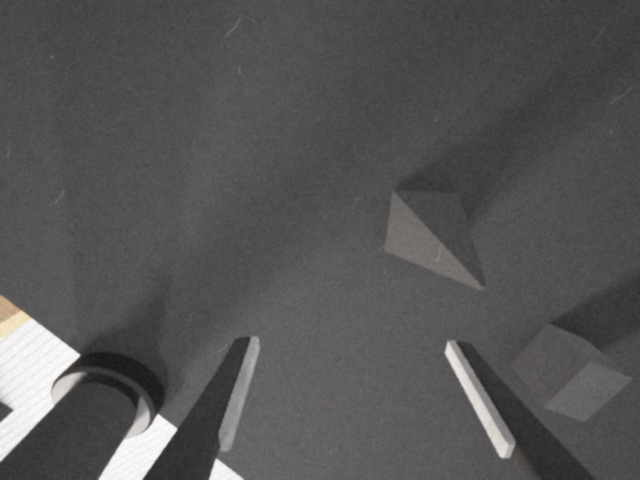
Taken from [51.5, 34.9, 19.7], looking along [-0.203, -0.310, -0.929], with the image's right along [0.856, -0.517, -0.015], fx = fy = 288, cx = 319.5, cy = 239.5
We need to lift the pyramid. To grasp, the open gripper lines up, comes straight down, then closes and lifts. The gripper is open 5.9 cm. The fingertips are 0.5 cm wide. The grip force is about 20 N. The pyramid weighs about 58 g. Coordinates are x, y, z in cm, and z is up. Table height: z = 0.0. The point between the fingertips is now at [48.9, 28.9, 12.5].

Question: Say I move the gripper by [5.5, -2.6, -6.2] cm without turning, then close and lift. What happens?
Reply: It's held firmly, and lifts cleanly.
